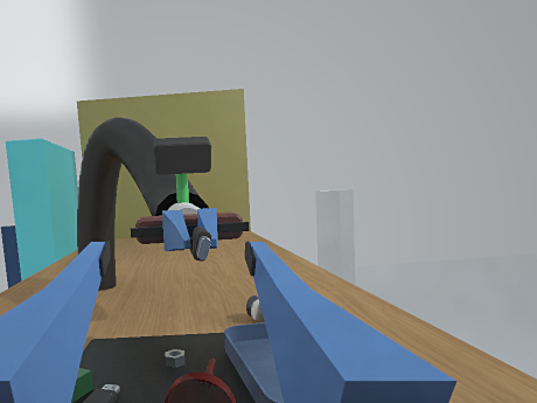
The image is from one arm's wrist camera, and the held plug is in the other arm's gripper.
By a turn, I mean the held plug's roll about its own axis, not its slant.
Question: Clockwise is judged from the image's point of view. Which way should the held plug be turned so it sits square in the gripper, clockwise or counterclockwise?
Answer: Counterclockwise
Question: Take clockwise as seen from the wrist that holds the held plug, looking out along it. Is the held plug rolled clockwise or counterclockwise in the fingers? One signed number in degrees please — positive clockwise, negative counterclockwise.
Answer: -16.1
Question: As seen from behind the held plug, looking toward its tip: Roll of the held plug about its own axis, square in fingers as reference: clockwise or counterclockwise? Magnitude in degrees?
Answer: Counterclockwise, 16.1°
